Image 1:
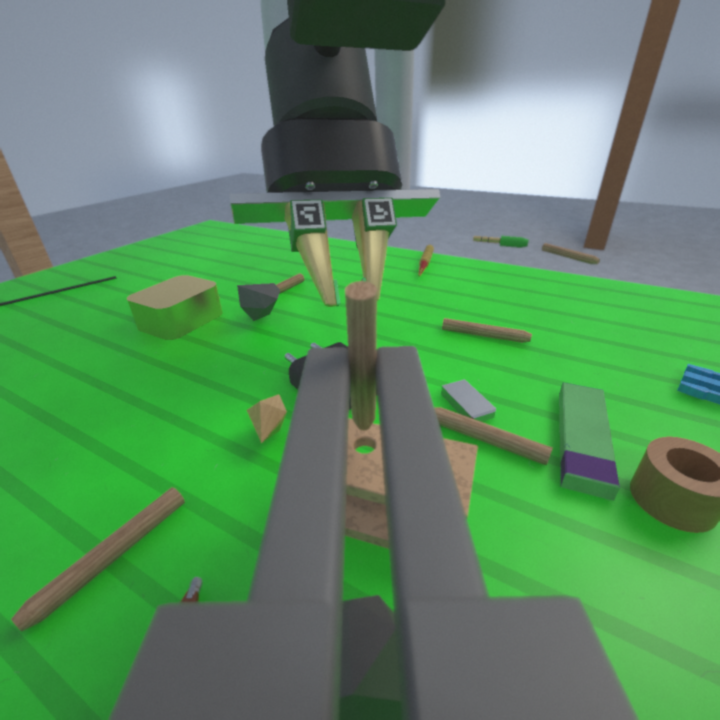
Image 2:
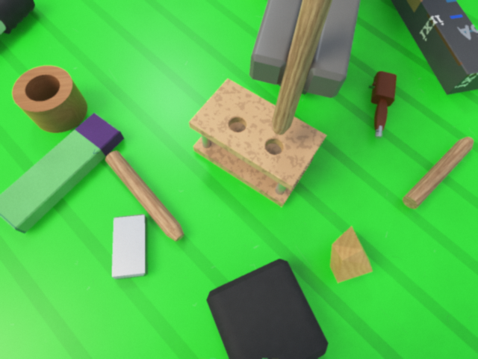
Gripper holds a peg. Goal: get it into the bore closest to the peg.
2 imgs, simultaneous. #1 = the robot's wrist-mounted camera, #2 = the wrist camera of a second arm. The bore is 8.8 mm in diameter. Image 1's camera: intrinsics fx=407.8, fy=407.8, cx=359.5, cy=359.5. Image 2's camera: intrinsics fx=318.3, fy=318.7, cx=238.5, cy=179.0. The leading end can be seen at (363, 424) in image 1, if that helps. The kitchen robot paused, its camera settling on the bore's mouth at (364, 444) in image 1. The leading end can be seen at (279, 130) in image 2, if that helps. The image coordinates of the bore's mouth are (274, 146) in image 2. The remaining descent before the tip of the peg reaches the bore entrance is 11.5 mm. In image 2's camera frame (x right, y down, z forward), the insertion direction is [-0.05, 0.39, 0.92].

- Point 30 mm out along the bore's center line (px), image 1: (363, 381)
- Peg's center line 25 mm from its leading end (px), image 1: (362, 378)
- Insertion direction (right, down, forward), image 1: [0.02, 0.84, 0.54]
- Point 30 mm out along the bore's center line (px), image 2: (285, 108)
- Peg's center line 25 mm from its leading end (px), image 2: (292, 85)
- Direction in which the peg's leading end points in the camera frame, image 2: [-0.10, 0.56, 0.82]
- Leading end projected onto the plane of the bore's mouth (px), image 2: (275, 143)
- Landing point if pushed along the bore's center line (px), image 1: (364, 447)

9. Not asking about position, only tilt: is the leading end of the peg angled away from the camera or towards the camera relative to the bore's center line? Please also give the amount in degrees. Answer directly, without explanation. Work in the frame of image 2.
12° towards

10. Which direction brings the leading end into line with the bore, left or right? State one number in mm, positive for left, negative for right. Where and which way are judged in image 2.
0.0

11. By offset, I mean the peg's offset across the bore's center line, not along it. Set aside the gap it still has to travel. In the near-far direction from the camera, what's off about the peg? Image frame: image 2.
It's too far from the camera.

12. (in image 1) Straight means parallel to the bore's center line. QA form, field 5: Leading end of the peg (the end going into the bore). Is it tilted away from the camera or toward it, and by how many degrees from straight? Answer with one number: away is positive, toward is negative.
12°

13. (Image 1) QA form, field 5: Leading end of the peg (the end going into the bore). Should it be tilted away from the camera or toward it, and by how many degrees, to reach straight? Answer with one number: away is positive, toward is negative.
-12°
